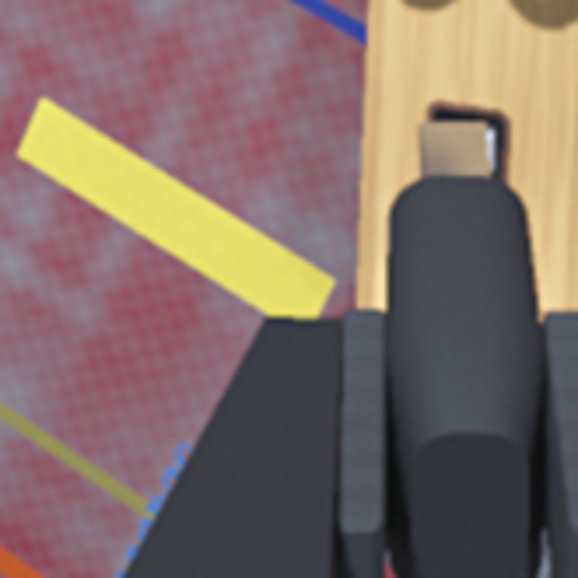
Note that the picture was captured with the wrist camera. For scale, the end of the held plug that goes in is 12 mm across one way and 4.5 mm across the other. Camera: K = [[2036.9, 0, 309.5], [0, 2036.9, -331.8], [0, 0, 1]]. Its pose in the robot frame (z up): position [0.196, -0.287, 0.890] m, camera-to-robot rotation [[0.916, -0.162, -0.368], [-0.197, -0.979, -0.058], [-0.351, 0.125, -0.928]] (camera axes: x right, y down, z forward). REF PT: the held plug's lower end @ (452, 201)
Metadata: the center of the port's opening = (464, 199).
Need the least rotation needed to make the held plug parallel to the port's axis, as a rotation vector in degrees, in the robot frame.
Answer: [-11, -16, 0]

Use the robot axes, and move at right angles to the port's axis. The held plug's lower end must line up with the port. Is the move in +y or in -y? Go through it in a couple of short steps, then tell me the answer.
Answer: Move right ≈ -0.1 mm, along [0.98, -0.21, 0.00]
Move down in the image ≈ 1.1 mm, along [-0.21, -0.98, 0.00]
y: -0.1 × -0.21 + 1.1 × -0.98 = -1.1 mm
Answer: -y

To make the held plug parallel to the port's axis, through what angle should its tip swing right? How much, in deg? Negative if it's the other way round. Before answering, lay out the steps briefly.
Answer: Tip at (452, 201)
30 mm back along its center line: (467, 490)
If it were straight, that would be at (291, 408)
The difference has a component of 168.4 px right
At about 18.12 px/mm, that's 168.4 / 18.12 = 9.3 mm
Its tail end leans asin(9.3 / 30) = 18° that way, so its tip points left
Answer: +18

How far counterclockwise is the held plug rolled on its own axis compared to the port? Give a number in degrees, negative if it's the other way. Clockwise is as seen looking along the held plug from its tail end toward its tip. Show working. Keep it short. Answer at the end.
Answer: Across its tip, its midline runs from (418, 201) to (485, 202)
Matched to the port, that would run from (418, 200) to (485, 202)
So it's rolled about 2° counterclockwise
Answer: +2

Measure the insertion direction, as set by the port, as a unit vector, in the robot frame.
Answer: [0.00, 0.00, -1.00]

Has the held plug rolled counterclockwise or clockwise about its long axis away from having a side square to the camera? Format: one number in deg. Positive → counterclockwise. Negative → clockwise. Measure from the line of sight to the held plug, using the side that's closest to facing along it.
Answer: -3

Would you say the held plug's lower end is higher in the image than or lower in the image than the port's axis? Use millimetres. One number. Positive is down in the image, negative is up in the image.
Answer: -1.1

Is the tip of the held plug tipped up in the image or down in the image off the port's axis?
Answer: up

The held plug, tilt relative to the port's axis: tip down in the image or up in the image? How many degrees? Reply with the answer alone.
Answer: 7 degrees up

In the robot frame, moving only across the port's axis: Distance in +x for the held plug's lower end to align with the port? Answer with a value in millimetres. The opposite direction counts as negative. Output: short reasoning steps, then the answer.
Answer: Move right ≈ -0.1 mm, along [0.98, -0.21, 0.00]
Move down in the image ≈ 1.1 mm, along [-0.21, -0.98, 0.00]
x: -0.1 × 0.98 + 1.1 × -0.21 = -0.3 mm
Answer: -0.3

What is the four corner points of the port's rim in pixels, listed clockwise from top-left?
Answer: (432, 105), (505, 117), (496, 293), (424, 279)

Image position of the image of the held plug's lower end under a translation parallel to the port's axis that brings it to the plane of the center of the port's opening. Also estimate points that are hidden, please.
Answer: (466, 184)
